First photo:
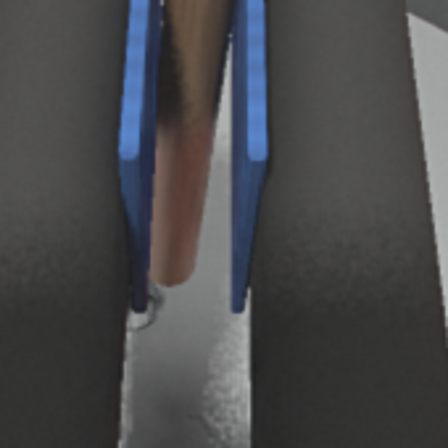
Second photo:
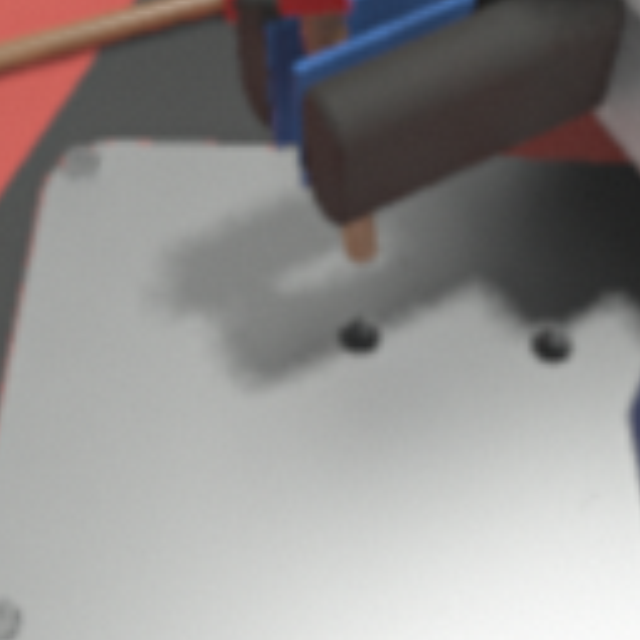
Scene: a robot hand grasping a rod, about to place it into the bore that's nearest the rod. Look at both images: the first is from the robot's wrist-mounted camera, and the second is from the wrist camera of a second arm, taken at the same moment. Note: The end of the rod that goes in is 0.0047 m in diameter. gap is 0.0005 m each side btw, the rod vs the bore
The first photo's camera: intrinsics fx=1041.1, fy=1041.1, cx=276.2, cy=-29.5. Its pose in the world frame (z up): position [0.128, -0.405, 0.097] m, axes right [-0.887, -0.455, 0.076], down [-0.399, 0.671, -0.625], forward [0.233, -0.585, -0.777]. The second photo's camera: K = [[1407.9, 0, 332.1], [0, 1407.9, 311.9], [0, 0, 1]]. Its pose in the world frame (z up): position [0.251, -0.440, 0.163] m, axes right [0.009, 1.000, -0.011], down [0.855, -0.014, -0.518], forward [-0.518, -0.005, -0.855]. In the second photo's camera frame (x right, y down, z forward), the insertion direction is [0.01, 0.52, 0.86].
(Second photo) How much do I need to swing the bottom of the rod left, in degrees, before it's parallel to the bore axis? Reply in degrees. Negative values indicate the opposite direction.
6

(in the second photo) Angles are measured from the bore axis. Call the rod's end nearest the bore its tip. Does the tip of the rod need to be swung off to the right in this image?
No.

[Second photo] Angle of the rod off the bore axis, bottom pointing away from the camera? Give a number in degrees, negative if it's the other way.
0

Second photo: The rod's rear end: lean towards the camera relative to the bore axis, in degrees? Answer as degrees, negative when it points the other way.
0

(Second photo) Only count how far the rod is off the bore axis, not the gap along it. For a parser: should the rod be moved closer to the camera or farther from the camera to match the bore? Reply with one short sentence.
It should be moved closer to the camera.

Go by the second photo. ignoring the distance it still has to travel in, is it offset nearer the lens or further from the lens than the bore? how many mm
further from the lens, 5 mm
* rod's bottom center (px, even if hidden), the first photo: (169, 264)
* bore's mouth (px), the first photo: (132, 299)
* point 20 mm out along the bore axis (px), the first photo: (125, 209)
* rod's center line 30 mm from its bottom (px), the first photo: (194, 48)
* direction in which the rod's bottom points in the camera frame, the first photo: [-0.13, 0.69, 0.72]
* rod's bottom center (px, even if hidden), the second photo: (362, 250)
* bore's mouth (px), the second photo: (359, 335)
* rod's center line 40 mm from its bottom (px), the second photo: (327, 43)
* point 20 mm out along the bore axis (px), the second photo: (360, 256)
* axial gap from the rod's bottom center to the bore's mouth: 14 mm
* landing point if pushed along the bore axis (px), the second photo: (361, 308)
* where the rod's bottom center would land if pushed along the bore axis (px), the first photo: (169, 323)
